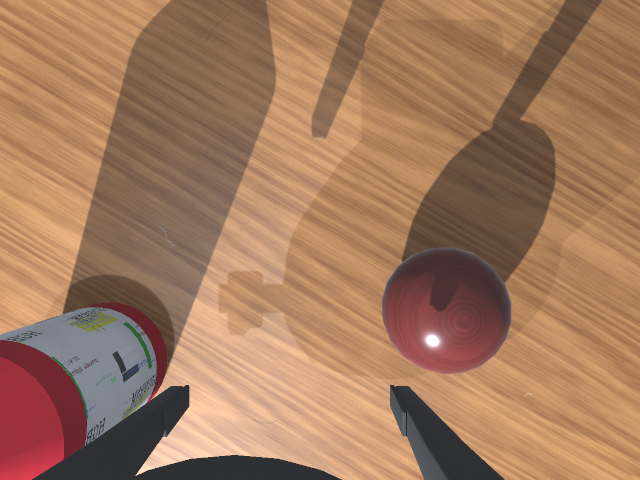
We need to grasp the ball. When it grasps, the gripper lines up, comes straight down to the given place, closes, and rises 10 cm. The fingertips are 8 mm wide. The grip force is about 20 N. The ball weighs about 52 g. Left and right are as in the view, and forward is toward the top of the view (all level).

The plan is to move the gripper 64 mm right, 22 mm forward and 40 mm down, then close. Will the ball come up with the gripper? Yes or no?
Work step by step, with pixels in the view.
Open fingertips: (364, 310) and (523, 310)
Their height above the table: 32 mm
Way in: clear.
The fingers overlap it by 23 mm from their tips.
Width at the pads: 53 mm
Once gripped, the pads press on it about 10° from head-on.
Weight: about 52 g
Center of mass: (444, 309), 0 mm horizontally from the middle of where it's gripped
The pads can hold that.
Answer: Yes

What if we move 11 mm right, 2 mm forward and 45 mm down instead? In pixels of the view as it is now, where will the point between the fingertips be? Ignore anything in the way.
(320, 353)

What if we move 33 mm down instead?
(294, 366)

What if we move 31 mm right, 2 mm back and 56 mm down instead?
(363, 356)

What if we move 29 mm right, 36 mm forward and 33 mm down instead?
(364, 281)

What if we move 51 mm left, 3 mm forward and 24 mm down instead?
(165, 366)
